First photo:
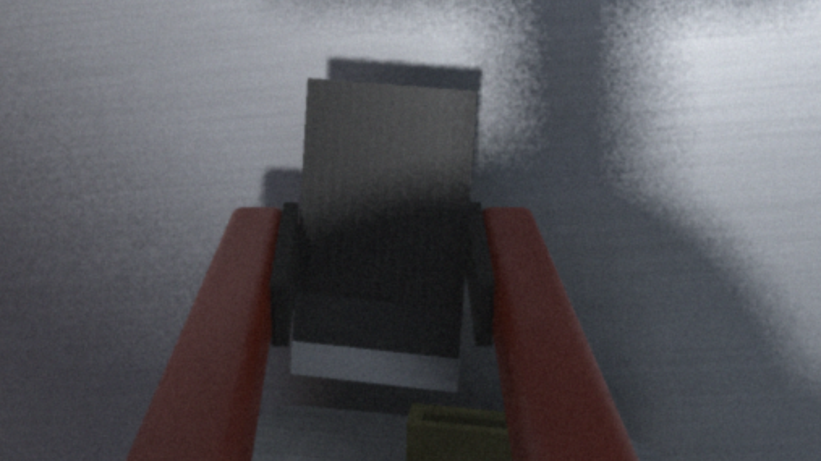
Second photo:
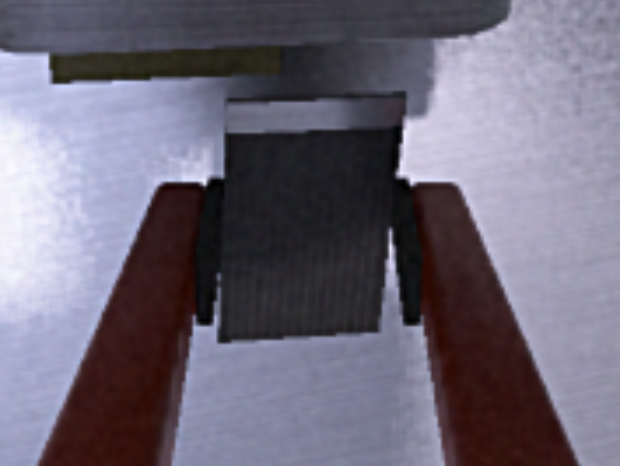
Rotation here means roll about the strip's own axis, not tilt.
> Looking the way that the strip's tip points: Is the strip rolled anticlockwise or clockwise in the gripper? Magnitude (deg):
9 degrees clockwise
